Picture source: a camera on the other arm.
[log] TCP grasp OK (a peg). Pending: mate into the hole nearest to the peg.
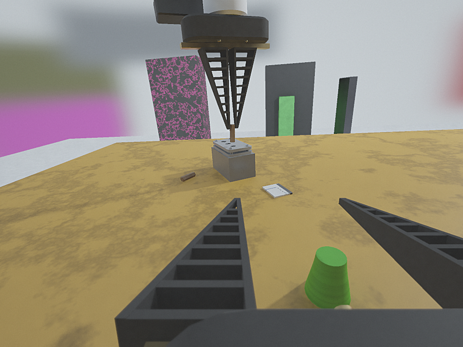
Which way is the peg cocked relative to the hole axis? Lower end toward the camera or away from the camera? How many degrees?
Can't tell exactly from this view: somewhere between 11° toward and 32° away. A closer look or another angle would help.
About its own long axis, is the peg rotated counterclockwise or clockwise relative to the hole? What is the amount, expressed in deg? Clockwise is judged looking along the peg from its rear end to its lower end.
Hard to tell from this view: probably between 53° clockwise and 29° counterclockwise. I'd look again from closer, or from another side.
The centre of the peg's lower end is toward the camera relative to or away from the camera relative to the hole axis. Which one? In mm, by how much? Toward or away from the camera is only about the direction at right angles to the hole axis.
Can't tell exactly from this view: somewhere between 6.0 mm toward and 19.0 mm away. A closer look or another angle would help.
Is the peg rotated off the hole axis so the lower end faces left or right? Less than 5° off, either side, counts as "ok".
ok
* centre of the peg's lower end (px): (232, 141)
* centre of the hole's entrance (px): (232, 146)
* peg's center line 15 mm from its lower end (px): (232, 131)
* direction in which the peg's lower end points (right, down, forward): [0.03, 0.93, 0.36]
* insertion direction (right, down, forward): [0.06, 0.93, 0.35]
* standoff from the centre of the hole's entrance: 6.2 mm
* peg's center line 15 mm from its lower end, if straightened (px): (232, 131)
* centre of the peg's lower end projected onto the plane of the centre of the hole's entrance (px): (232, 146)
